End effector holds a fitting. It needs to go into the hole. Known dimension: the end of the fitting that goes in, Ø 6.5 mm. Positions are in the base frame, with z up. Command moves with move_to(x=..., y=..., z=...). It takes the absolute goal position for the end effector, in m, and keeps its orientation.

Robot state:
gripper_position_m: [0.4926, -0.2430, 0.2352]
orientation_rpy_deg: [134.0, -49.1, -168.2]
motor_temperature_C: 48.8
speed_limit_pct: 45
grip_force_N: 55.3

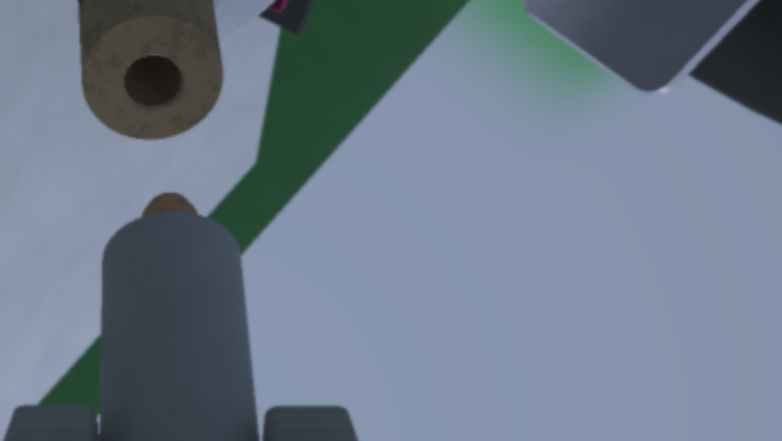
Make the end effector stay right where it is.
move_to(x=0.4926, y=-0.2430, z=0.2352)
